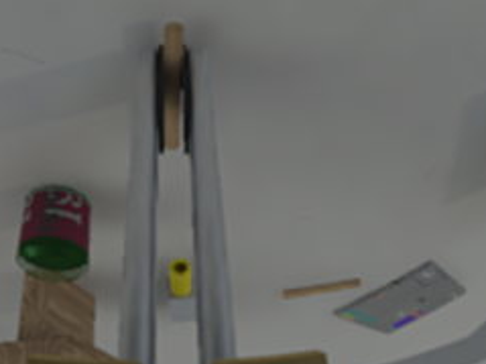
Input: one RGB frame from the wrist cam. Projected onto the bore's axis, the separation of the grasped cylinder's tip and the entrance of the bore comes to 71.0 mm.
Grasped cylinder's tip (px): x=171, y=144
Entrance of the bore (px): x=179, y=267
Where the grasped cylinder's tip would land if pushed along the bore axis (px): x=179, y=266
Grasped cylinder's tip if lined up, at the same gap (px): x=171, y=145

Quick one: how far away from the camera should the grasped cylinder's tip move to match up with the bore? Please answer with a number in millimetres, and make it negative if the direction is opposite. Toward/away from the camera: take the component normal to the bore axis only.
-0.3

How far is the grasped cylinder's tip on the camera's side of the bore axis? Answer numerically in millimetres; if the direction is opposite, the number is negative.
-0.3

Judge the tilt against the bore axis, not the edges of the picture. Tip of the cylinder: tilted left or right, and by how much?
Left by 3°

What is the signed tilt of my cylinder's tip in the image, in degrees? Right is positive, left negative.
-3°
